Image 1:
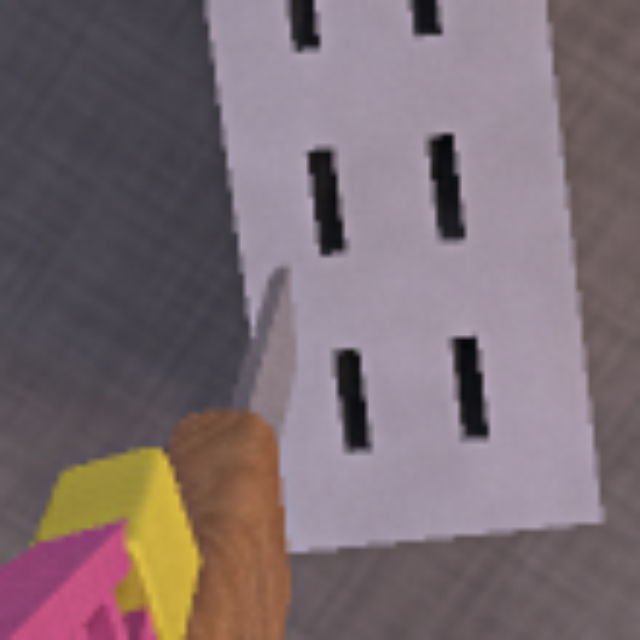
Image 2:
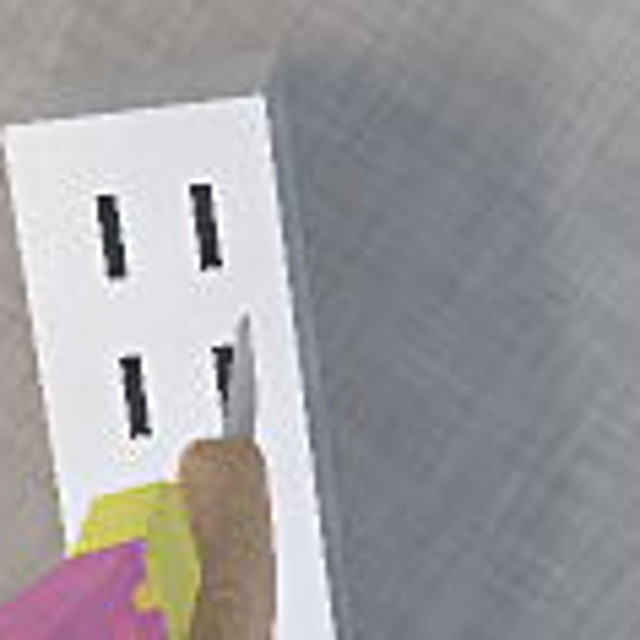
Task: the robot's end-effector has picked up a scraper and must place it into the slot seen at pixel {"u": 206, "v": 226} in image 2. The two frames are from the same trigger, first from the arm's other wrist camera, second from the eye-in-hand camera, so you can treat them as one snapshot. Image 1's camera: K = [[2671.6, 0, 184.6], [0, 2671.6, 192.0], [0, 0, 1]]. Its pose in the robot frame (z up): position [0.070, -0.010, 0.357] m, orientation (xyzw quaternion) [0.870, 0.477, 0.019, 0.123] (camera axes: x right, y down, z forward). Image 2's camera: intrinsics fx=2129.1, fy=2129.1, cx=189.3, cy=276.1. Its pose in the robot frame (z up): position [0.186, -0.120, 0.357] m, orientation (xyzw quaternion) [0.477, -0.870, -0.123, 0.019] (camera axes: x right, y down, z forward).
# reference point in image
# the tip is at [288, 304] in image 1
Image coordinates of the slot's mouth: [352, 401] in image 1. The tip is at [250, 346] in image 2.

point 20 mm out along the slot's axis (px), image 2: [194, 258]

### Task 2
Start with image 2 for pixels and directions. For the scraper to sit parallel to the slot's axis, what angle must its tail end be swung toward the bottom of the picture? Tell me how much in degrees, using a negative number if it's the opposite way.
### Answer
0
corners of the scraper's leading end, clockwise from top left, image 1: [281, 265], [288, 265], [296, 342], [288, 342]
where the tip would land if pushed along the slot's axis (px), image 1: [293, 278]
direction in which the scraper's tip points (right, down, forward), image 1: [0.11, -0.22, 0.97]
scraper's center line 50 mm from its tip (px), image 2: [235, 465]
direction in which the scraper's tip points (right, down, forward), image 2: [0.06, -0.24, 0.97]

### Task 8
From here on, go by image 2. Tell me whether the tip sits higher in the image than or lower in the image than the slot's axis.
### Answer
lower
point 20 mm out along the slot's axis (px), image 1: [347, 458]
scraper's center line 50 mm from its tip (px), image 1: [249, 449]
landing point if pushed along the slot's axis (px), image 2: [254, 326]
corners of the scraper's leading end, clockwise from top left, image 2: [243, 315], [250, 315], [256, 376], [249, 377]
